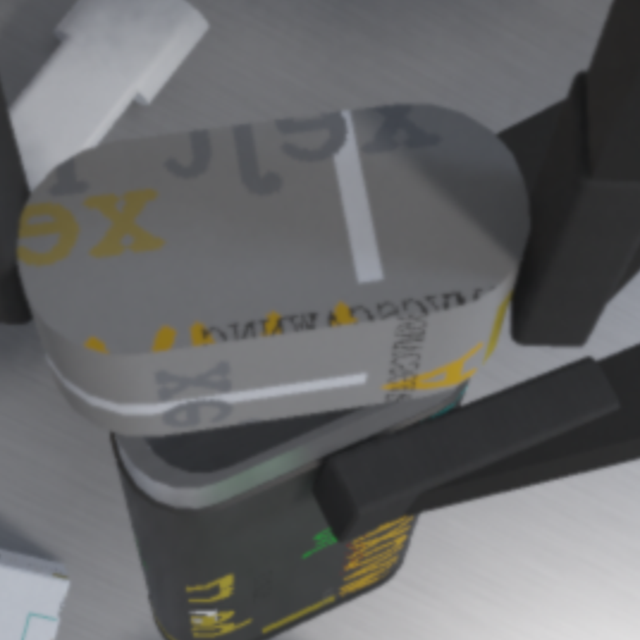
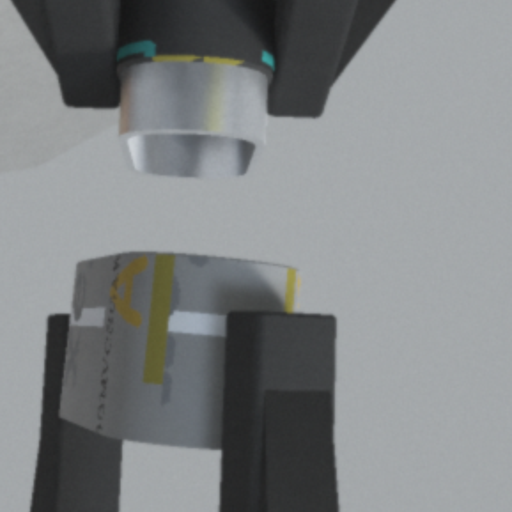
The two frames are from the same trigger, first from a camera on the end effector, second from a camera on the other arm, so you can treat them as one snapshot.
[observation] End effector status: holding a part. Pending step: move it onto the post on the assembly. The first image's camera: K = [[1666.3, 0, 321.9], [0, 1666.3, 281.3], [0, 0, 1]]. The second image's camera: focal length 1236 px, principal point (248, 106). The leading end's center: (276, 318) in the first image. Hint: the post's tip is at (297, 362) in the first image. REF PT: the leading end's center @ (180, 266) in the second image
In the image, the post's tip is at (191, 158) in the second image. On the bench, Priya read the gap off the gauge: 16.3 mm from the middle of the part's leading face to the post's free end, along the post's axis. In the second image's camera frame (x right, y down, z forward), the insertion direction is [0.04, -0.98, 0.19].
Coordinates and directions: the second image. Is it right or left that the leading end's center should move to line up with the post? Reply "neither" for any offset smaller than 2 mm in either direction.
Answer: neither
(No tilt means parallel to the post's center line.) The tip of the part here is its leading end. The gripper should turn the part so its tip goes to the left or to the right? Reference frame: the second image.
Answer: So the tip goes to the left.
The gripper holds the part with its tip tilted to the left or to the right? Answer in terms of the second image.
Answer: The tip is tilted to the right.
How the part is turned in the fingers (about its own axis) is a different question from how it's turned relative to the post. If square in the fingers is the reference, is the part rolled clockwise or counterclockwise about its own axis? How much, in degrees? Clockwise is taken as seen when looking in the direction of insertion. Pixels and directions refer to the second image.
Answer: counterclockwise, 11°
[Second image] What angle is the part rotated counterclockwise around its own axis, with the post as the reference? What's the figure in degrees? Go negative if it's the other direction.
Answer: -16
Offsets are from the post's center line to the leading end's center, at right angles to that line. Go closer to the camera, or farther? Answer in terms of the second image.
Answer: Closer.
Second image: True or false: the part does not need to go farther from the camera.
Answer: True
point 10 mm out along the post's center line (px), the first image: (299, 334)
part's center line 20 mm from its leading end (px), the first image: (275, 243)
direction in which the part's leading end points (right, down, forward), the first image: [-0.02, 0.43, 0.90]
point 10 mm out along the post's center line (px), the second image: (188, 223)
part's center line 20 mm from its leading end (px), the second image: (167, 400)
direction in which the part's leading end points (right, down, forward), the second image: [0.09, -0.98, 0.19]
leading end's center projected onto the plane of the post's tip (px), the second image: (185, 160)
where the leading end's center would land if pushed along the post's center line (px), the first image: (274, 365)
